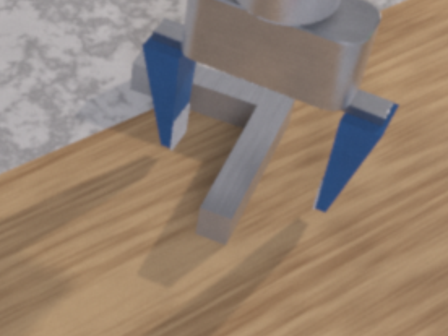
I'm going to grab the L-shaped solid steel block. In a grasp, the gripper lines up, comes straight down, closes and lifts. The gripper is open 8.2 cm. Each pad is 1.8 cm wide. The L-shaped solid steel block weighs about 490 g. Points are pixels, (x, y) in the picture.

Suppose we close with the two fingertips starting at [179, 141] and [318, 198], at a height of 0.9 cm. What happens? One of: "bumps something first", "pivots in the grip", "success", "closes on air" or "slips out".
success
